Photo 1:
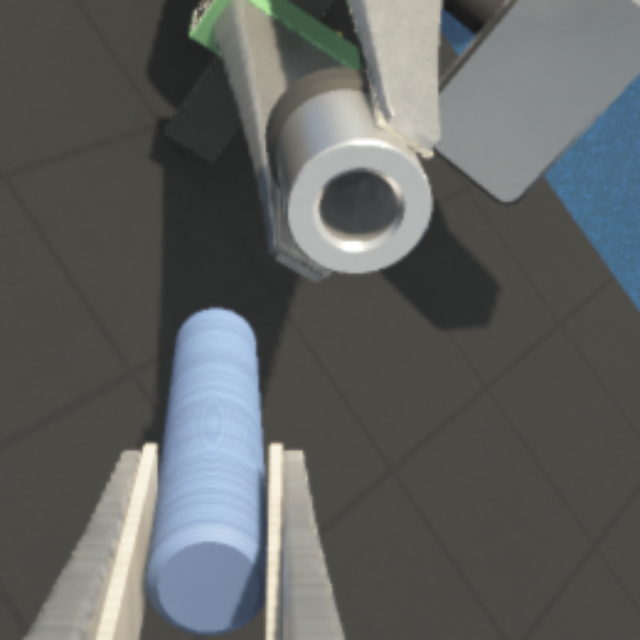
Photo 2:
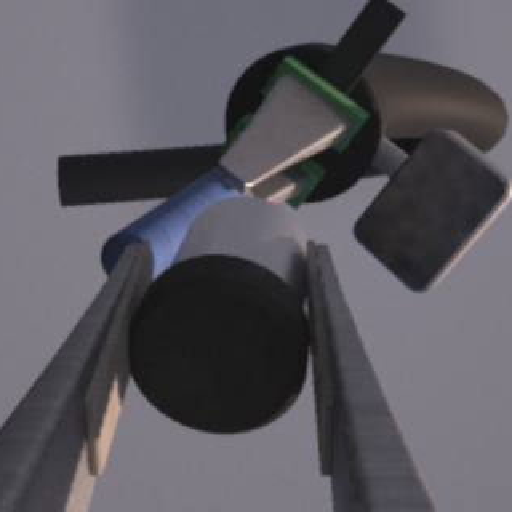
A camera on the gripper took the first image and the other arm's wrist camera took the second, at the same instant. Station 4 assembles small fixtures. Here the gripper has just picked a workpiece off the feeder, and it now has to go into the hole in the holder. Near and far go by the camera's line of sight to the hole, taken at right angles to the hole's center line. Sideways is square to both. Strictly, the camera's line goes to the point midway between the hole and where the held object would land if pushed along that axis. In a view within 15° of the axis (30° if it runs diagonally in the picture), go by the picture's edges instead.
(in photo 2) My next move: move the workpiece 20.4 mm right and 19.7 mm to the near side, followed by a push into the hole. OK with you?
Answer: Not yet. Tilt the workpiece's back end 11 degrees left and 3 degrees to the near side, pivoting on its tip. Then make that move, and guide it straight in.
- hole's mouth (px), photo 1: (359,210)
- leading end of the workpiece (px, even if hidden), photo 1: (215,344)
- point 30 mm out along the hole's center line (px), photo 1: (388,305)
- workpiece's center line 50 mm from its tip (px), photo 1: (211,499)
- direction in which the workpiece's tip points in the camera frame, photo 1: [-0.06, -0.26, 0.96]
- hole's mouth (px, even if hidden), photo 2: (247,253)
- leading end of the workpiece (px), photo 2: (124,262)
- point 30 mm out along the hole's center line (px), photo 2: (266,189)
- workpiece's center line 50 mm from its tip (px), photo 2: (209,198)
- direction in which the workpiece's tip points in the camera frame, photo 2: [-0.26, 0.17, -0.95]
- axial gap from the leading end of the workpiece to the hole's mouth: 11.2 mm
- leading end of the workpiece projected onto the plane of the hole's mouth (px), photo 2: (107,291)
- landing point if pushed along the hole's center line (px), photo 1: (214,307)
